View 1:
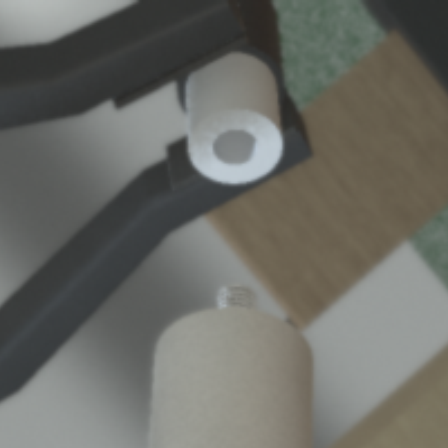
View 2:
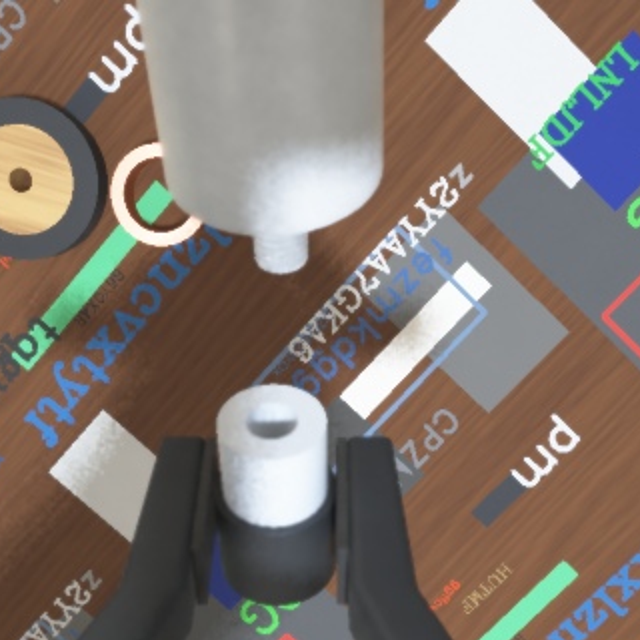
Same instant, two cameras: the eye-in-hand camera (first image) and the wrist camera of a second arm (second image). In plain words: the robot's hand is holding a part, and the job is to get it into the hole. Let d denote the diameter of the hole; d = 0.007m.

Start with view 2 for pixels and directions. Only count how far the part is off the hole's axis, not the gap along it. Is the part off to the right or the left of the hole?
It's off to the right.

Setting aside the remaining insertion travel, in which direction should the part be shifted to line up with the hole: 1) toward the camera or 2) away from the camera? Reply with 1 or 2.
2

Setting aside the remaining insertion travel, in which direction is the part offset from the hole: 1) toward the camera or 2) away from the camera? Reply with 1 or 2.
1

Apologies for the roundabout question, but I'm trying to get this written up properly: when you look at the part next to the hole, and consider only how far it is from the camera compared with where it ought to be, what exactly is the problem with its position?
It's too close to the camera

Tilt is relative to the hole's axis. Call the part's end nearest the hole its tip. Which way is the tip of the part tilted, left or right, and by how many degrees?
Right, 2 degrees

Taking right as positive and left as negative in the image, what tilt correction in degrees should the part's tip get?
-2°

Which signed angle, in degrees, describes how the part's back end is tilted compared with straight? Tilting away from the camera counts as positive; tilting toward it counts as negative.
-4°
